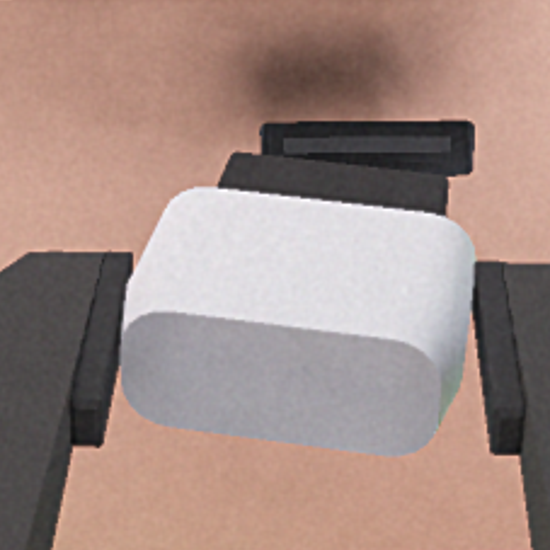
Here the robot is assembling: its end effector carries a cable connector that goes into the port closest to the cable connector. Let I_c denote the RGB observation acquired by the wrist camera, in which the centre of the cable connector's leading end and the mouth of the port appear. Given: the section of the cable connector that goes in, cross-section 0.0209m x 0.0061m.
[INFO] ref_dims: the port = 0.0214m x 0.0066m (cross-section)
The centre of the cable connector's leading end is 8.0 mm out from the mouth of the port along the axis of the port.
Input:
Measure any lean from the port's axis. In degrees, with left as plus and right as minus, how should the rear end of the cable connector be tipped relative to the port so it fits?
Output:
-9.0°

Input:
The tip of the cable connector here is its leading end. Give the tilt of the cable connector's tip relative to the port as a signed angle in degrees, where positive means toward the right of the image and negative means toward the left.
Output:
+9.0°

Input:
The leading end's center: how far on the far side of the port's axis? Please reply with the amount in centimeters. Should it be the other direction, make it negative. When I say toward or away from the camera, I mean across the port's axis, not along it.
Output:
-0.1

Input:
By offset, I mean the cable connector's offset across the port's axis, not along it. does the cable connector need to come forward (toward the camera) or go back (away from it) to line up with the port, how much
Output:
back, 1 mm

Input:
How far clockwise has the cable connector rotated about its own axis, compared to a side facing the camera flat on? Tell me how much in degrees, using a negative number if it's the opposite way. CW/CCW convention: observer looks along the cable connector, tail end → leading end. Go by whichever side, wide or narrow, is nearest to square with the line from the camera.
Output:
-12.4

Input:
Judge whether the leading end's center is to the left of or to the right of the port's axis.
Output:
left

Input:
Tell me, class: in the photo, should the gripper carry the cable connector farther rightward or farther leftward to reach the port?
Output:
It should carry it farther rightward.

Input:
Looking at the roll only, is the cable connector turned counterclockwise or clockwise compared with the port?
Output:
clockwise

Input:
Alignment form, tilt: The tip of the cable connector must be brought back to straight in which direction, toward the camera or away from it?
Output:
The tip must be brought back 4.3° toward the camera.

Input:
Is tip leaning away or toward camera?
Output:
away

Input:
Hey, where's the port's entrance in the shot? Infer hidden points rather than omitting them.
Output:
[367, 149]

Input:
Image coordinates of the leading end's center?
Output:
[338, 190]

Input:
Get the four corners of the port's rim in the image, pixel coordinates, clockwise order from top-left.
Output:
[259, 122], [475, 120], [473, 176], [261, 178]

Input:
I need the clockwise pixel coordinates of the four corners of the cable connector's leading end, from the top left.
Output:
[230, 149], [450, 174], [445, 231], [229, 205]

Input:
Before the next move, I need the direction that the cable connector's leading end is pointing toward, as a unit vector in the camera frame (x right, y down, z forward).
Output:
[0.13, -0.35, 0.93]

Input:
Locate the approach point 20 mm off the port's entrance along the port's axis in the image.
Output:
[371, 276]

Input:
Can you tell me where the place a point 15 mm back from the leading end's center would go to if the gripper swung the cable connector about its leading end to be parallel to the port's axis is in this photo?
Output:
[338, 292]

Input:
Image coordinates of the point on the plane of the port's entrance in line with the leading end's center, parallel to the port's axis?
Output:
[338, 143]
